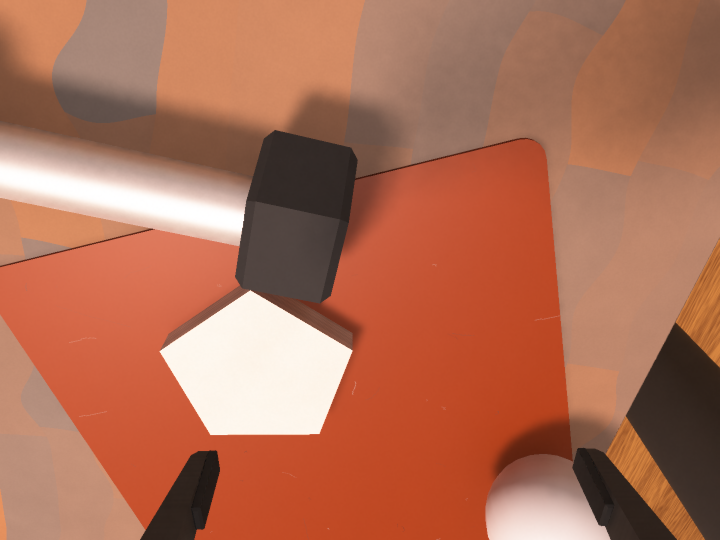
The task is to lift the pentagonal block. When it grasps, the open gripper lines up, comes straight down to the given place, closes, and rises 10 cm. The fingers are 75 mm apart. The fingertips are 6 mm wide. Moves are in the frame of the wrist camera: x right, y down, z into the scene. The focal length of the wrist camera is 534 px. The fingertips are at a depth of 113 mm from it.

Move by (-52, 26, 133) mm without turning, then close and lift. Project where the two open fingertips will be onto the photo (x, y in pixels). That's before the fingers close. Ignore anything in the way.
(182, 412) and (346, 411)

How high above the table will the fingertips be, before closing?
7 mm

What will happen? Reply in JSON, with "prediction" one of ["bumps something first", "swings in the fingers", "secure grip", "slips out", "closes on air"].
{"prediction": "secure grip"}

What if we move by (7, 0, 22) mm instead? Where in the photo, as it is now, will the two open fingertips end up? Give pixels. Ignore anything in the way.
(271, 428) and (567, 426)

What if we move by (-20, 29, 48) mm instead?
(194, 498) and (444, 496)

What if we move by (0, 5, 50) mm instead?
(262, 417) and (508, 416)

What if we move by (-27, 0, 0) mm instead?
(88, 459) and (445, 456)
